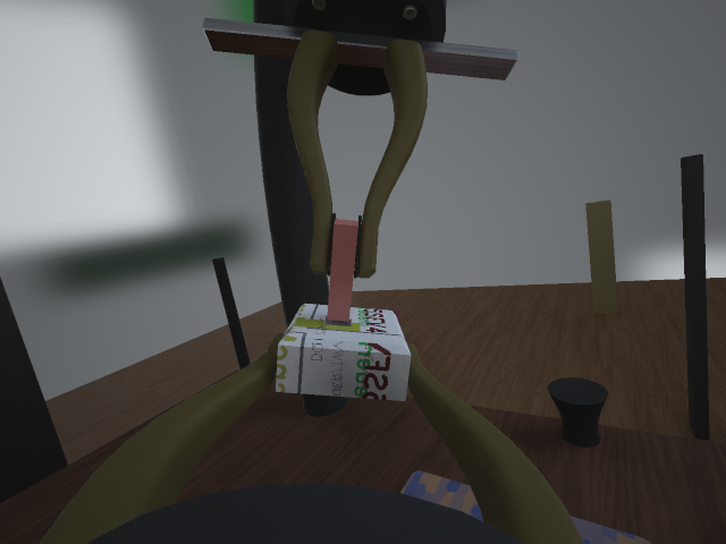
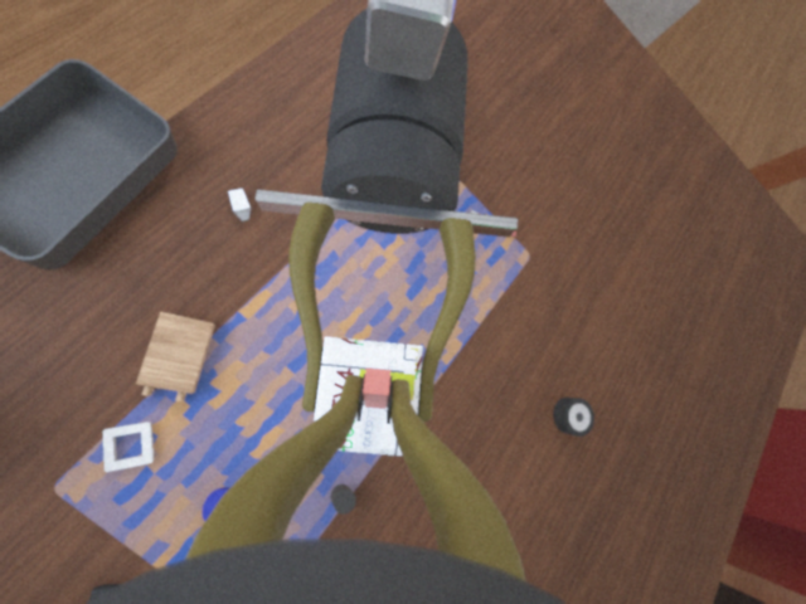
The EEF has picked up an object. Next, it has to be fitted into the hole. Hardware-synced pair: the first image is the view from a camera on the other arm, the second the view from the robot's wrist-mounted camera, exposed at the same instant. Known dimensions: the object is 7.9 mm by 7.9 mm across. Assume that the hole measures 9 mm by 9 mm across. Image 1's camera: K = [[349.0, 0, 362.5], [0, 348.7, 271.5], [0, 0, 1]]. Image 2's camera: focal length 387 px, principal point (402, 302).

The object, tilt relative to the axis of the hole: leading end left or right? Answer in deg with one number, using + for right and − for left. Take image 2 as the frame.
-1
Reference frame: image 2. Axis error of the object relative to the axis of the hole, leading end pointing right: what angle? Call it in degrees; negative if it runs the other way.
-1
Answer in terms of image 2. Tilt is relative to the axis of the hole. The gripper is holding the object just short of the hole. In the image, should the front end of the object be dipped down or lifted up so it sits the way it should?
up
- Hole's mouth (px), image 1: (338, 321)
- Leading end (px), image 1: (338, 315)
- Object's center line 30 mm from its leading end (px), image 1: (345, 236)
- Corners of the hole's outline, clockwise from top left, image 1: (327, 316), (350, 318), (350, 326), (325, 324)
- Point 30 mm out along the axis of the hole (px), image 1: (345, 239)
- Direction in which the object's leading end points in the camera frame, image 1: [-0.10, 0.93, 0.34]
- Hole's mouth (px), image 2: (376, 394)
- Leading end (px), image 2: (376, 398)
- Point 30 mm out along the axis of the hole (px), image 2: (376, 397)
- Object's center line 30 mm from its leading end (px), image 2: (377, 384)
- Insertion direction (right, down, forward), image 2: [-0.06, 0.20, 0.98]
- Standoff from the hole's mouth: 1.8 mm
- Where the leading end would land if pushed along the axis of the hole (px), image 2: (376, 397)
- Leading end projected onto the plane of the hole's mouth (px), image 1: (338, 320)
